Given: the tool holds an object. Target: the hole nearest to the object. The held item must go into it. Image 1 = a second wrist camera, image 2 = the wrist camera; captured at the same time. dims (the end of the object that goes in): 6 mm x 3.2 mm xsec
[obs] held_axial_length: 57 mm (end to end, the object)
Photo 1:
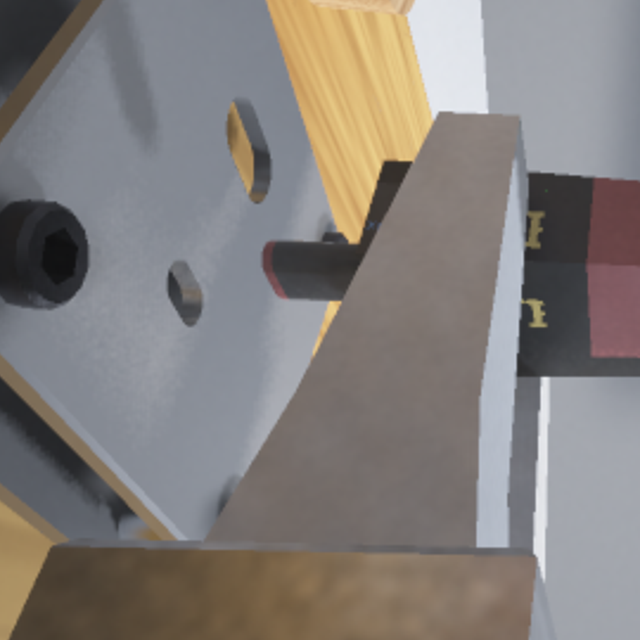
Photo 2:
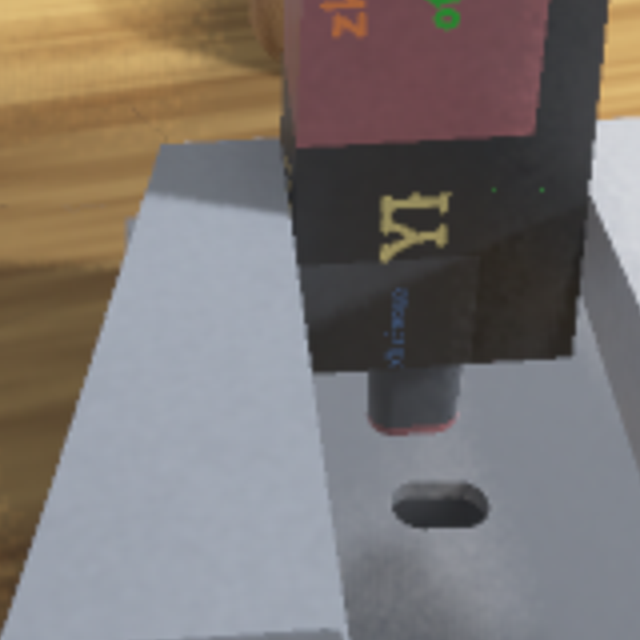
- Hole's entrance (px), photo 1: (185, 293)
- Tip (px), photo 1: (275, 270)
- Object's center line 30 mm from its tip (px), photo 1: (631, 283)
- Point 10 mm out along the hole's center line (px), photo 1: (307, 302)
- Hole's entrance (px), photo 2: (440, 504)
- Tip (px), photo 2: (411, 417)
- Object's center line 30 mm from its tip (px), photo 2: (436, 39)
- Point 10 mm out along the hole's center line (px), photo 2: (458, 406)
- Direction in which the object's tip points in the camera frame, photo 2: [0.01, 0.80, 0.59]
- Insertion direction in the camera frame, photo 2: [-0.05, 0.80, 0.59]
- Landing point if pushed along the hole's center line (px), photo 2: (400, 491)
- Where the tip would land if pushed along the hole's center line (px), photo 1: (179, 262)
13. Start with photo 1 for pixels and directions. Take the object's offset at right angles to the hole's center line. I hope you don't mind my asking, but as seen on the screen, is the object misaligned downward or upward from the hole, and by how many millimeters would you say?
Upward, 2.5 mm
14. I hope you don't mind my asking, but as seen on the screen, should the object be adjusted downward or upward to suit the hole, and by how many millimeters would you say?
Downward, 2.5 mm
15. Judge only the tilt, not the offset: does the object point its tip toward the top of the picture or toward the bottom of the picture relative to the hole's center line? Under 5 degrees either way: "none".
none
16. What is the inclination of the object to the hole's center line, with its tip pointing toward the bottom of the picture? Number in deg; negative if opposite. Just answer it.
2
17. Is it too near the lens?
Yes
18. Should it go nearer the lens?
No
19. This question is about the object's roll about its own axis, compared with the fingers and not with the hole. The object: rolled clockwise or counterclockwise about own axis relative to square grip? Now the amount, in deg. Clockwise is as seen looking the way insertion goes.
0 degrees
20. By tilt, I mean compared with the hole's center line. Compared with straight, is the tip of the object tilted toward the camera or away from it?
The tip is tilted 3° away from the camera.
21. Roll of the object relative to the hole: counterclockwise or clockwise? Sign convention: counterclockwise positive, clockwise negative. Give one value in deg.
1
